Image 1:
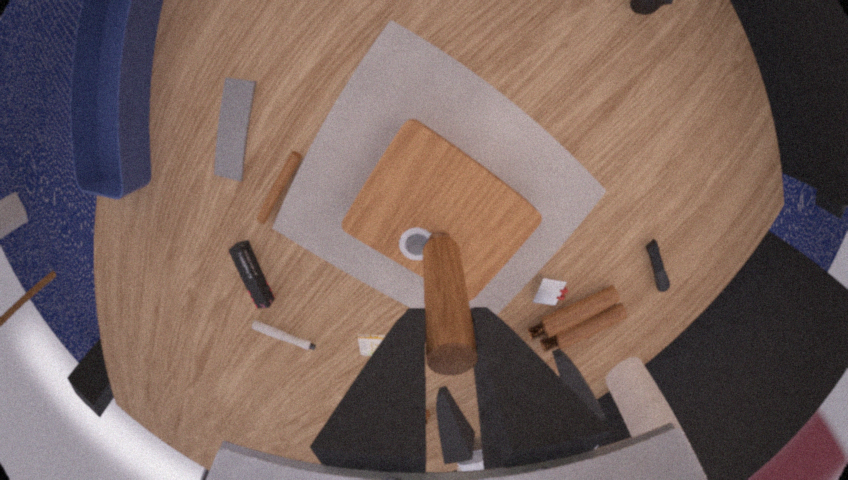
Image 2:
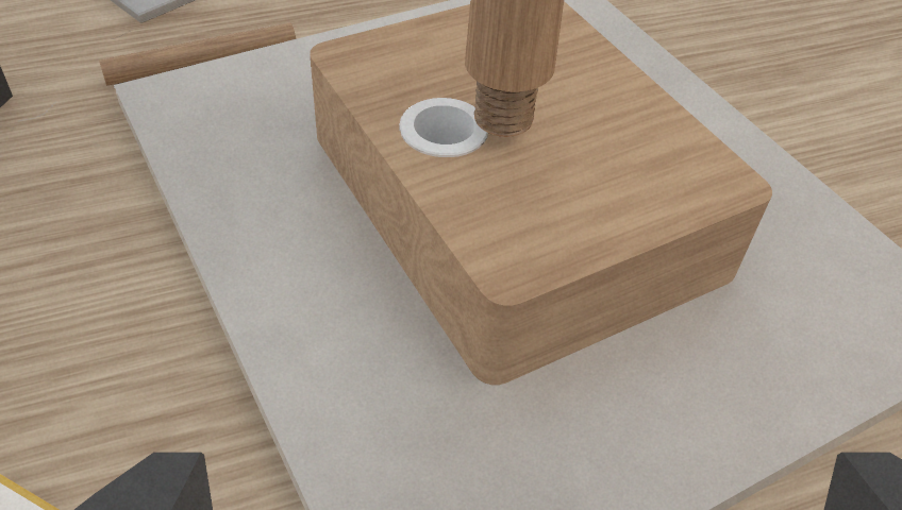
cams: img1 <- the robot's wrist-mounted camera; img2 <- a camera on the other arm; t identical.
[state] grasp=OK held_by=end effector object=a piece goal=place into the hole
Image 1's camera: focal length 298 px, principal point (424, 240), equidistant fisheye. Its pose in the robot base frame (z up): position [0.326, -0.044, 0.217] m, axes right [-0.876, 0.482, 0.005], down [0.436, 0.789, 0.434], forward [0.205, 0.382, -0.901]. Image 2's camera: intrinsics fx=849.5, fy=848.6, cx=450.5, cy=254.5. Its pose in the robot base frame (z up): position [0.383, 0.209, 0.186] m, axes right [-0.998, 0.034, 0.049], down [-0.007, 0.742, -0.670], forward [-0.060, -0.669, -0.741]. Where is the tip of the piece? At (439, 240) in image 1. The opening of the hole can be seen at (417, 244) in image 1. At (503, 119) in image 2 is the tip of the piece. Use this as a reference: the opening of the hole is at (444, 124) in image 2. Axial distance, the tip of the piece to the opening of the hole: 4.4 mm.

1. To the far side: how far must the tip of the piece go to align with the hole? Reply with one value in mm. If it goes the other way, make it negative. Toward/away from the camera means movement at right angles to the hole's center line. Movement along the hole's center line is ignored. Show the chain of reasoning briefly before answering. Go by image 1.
Image 1: tip at (439, 240), hole at (417, 244)
Image 2: tip at (503, 119), hole at (444, 124)
Let g be the gap along the axis, d the offset away from image 1's camera, and s the offset to the right in image 1
s ≈ 14.9 mm
In image 1 it looks -3.0 mm out along the axis: 0.45 g + 0.89 d - 0.08 s = -3.0
In image 2 it looks 2.3 mm out along the axis: 0.78 g - 0.58 d - 0.24 s = 2.3
Solving: g = 4.4 mm, d = -4.2 mm
Final answer: 4.2

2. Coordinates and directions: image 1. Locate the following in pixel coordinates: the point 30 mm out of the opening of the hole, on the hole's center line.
(416, 268)

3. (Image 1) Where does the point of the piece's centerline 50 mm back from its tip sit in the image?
(444, 284)

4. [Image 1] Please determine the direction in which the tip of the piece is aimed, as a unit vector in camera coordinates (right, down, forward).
[0.00, -0.43, 0.90]

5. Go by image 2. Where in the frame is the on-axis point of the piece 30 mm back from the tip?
(514, 18)

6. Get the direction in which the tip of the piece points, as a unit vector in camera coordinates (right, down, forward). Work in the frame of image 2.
[-0.05, 0.67, 0.74]

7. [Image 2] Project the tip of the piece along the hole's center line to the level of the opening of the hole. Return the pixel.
(501, 132)

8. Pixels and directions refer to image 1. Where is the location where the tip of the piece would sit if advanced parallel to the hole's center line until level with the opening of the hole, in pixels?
(439, 237)
